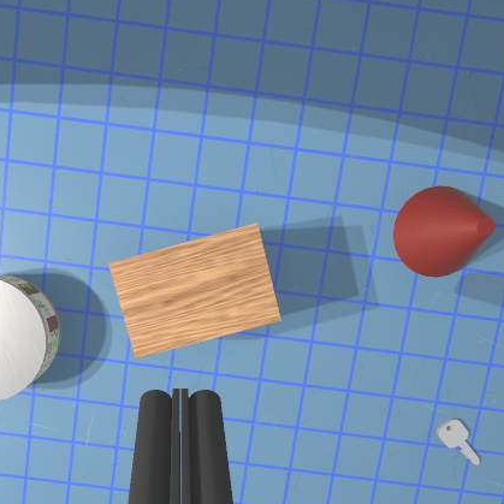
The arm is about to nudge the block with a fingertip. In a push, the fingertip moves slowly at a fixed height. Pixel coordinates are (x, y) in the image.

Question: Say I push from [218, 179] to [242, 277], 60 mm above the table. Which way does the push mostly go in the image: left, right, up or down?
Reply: down

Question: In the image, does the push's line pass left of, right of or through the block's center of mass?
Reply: Right of it

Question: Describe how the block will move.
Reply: It slides, and turns clockwise by about 35° (seen from above).
